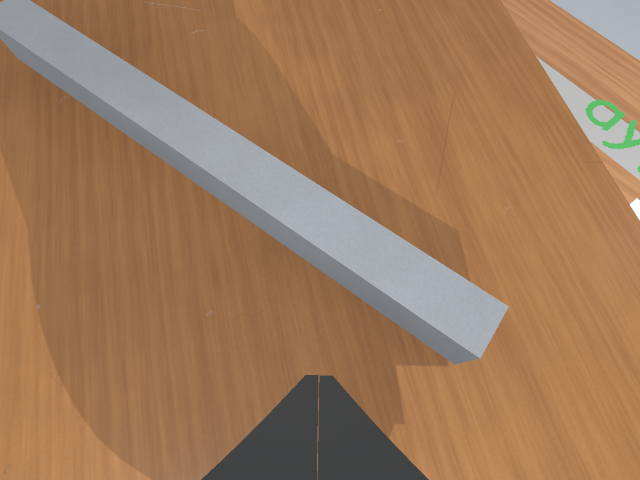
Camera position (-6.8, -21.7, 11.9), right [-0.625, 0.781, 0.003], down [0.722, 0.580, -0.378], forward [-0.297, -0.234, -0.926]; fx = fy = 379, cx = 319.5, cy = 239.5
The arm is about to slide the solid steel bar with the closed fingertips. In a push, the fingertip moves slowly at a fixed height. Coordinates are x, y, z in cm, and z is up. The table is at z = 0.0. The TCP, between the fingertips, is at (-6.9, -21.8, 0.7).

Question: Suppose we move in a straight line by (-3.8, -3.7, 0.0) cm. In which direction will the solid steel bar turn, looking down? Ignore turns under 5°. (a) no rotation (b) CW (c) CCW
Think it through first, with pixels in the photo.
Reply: The push goes from (318, 390) to (303, 215).
In the photo, it goes mostly up.
The center of mass is at (208, 154). Projected to the push's height, it's at (209, 158).
The push's line passes right of the center of mass.
Pushing up, right of the center of mass, turns it counterclockwise.
Answer: c

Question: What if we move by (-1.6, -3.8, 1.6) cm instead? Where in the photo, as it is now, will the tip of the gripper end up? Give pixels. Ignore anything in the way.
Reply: (245, 243)

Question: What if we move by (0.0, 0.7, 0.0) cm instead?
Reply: (338, 407)

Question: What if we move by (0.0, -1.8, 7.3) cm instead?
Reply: (188, 271)

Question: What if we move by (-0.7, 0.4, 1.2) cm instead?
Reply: (348, 378)
